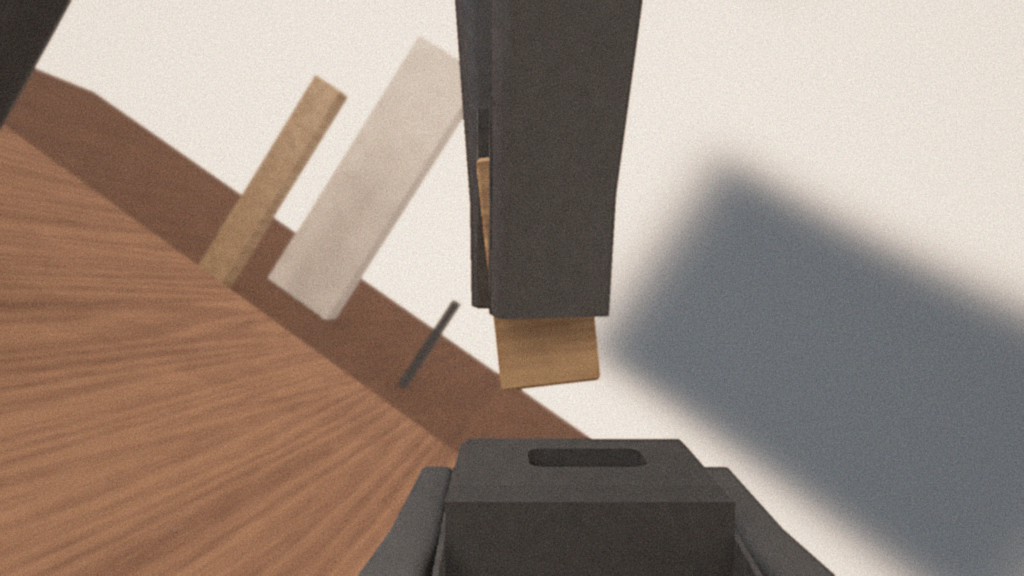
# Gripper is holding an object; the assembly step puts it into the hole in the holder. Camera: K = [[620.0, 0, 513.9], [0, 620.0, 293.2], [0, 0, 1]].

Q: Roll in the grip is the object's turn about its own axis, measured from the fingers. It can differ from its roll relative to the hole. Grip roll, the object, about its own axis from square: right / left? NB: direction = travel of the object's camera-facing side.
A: Left
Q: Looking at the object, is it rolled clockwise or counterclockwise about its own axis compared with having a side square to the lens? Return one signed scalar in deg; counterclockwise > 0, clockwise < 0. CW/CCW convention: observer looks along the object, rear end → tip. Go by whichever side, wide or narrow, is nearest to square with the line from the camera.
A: 5
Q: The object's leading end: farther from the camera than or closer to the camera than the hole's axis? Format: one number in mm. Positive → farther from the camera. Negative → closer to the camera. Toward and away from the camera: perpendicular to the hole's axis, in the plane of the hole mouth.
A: -1.6
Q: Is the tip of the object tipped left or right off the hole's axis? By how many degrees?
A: Right, 6°
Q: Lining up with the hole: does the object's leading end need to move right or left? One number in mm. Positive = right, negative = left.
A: 5.4
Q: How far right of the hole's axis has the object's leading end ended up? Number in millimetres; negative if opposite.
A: -5.4
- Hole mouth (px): (585, 457)
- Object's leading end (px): (549, 382)
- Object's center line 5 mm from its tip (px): (546, 348)
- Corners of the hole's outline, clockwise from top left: (527, 448), (638, 448), (649, 466), (528, 466)
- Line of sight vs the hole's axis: 71°
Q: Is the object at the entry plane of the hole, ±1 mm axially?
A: No
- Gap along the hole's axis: 11.5 mm
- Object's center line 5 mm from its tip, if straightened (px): (549, 348)
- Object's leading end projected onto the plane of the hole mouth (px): (549, 459)
